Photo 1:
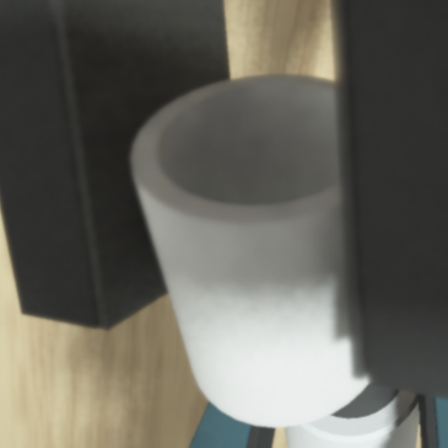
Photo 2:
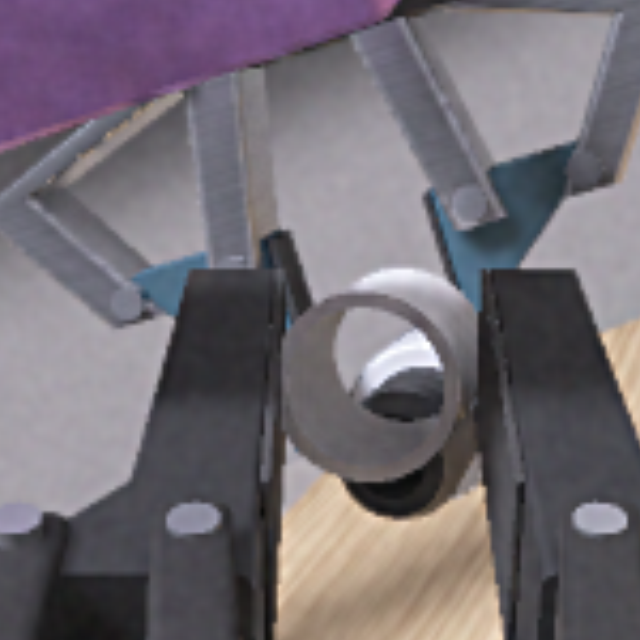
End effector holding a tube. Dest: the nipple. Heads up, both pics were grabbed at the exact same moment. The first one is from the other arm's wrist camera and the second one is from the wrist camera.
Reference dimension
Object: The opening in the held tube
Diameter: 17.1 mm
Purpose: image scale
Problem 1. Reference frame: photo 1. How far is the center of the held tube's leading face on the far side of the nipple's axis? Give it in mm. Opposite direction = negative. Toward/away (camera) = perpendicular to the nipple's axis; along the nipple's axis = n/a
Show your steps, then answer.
Photo 1: leading end at (290, 331), nipple at (350, 244)
Photo 2: leading end at (403, 352), nipple at (391, 466)
Let g be the gap along the axis, d the offset away from photo 1's camera, and s the offset to the right in photo 1
s ≈ -7.4 mm
In photo 1 it looks -9.0 mm out along the axis: 0.7 g + 0.71 d + 0.05 s = -9.0
In photo 2 it looks -7.4 mm across the axis (right is positive): 0.89 d - 0.46 s = -7.4
Solving: g = 0.0 mm, d = -12.1 mm
Final answer: -12.1
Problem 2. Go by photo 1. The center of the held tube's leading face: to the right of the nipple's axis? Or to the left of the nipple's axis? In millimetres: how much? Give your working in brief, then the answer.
Leading end at (290, 331), nipple at (350, 244)
Gap along the axis ≈ 0.2 mm
Pushed straight on, it lands at (291, 332)
Its miss has a component of 63.9 px to the left
Scale that way ≈ 8.62 px/mm
Offset = 63.9 / 8.62 = 7.4 mm
Final answer: 7.4 mm left
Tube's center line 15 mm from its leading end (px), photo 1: (279, 229)
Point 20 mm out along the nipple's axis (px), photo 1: (349, 109)
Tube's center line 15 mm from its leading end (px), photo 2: (381, 372)
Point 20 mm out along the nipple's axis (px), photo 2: (360, 505)
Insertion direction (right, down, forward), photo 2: [0.20, -0.11, 0.97]
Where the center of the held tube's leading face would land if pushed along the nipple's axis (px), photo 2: (404, 352)
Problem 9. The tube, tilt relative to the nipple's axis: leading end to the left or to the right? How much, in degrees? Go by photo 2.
0°
